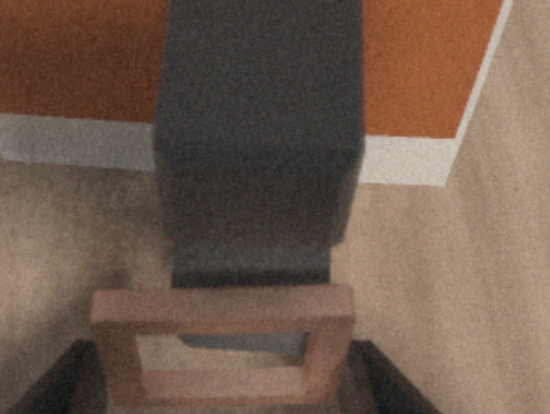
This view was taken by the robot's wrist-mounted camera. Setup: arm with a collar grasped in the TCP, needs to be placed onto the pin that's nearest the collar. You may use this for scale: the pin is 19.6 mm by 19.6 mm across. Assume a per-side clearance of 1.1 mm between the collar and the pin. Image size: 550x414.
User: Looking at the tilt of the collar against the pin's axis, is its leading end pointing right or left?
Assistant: left
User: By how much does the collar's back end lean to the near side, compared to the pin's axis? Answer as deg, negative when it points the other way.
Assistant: 4
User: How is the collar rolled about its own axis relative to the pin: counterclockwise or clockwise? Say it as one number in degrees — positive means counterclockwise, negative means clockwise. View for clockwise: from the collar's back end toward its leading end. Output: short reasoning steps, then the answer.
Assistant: Across its leading end, its midline runs from (104, 339) to (340, 333)
Matched to the pin, that would run from (104, 339) to (340, 333)
So it's rolled about 0°
Final answer: 0
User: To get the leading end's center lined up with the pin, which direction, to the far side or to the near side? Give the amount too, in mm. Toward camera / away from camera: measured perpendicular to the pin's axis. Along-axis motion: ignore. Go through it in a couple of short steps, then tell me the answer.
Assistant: Leading end at (222, 338), pin at (247, 332)
Gap along the axis ≈ 2.4 mm
Pushed straight on, it lands at (224, 320)
Its miss has a component of 10.3 px to the near side
Scale that way ≈ 2.64 px/mm
Offset = 10.3 / 2.64 = 3.9 mm
Final answer: far side, 3.9 mm
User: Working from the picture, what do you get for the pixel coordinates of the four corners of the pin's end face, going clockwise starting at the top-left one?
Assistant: (185, 307), (312, 314), (303, 354), (189, 347)
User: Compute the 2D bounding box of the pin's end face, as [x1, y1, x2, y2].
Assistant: [185, 307, 312, 354]
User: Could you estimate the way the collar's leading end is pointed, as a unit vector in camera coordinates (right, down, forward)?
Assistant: [-0.03, -0.74, 0.67]
